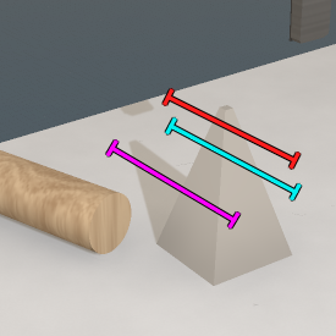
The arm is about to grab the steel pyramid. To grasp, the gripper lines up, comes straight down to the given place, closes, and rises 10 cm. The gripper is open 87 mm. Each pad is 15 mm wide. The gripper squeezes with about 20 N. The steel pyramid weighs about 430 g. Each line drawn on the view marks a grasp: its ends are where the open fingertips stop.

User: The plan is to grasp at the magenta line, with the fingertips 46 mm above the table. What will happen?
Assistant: The fingers miss it, and close on air.
